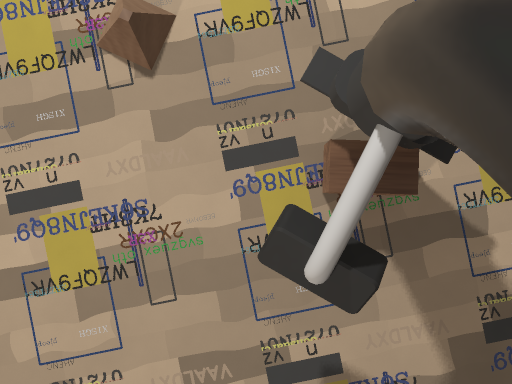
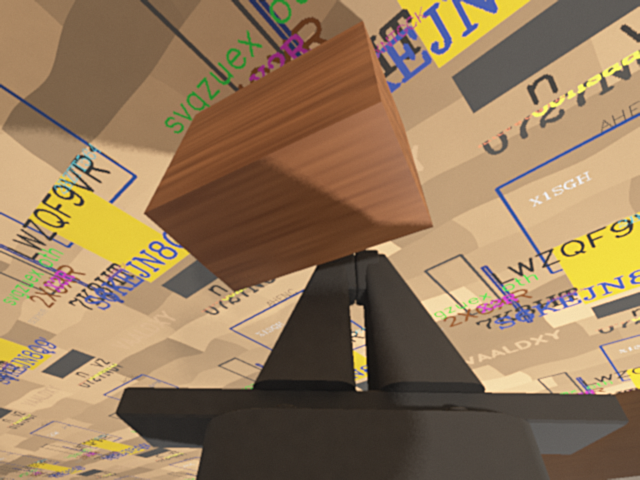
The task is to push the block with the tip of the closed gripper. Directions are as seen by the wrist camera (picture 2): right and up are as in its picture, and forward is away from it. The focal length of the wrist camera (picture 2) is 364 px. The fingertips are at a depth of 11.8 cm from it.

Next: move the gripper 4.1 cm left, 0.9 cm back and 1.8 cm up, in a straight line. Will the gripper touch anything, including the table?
Yes.

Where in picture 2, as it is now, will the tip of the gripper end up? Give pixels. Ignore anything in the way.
(219, 199)

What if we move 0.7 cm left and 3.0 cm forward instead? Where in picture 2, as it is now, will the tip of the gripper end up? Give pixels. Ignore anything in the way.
(328, 254)
